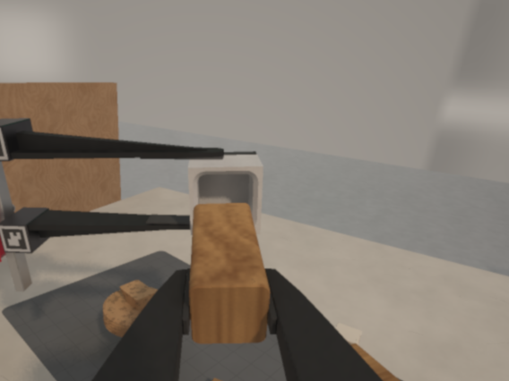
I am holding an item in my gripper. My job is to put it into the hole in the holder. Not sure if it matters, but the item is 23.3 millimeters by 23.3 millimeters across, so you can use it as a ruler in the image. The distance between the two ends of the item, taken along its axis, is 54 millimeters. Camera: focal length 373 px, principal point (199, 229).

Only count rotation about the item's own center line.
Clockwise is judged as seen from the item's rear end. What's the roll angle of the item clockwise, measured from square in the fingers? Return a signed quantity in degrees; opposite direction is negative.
0
